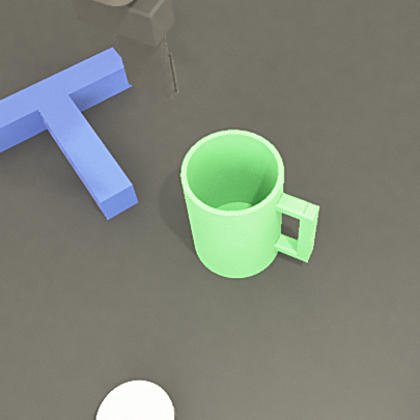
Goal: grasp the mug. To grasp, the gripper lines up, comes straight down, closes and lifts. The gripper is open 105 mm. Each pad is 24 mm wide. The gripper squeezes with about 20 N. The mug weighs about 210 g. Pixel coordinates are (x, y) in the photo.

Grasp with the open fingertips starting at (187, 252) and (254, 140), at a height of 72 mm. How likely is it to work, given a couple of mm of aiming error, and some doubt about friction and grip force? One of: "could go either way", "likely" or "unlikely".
likely
